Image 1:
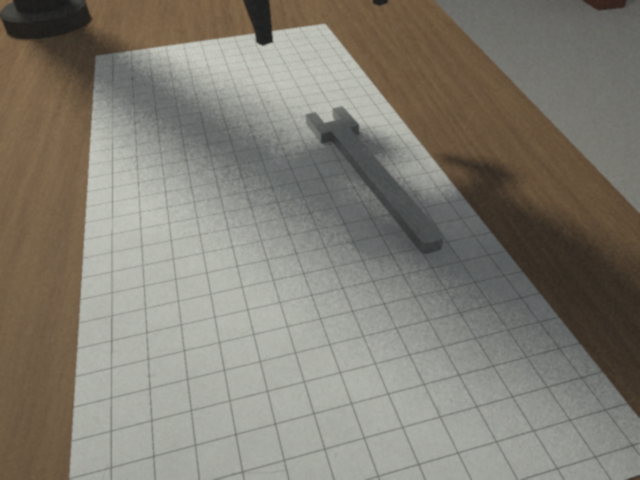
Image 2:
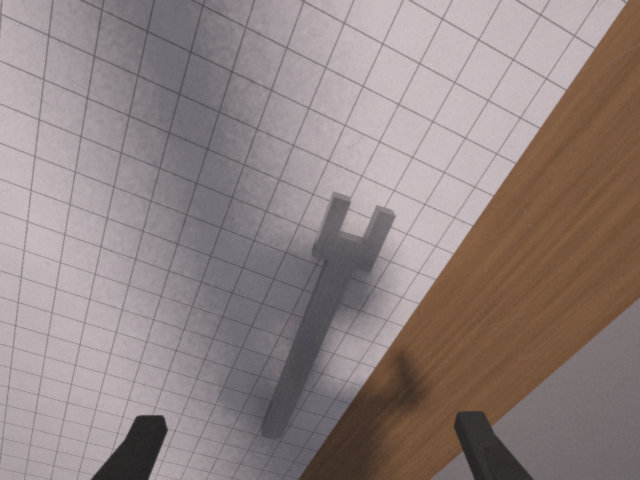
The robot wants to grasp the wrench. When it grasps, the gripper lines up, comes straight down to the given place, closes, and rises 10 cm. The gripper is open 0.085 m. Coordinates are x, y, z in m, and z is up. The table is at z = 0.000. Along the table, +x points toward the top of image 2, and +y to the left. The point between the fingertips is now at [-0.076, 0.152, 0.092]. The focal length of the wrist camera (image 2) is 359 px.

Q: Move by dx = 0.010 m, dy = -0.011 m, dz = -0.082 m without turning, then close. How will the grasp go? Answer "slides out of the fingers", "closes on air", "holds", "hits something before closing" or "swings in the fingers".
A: closes on air
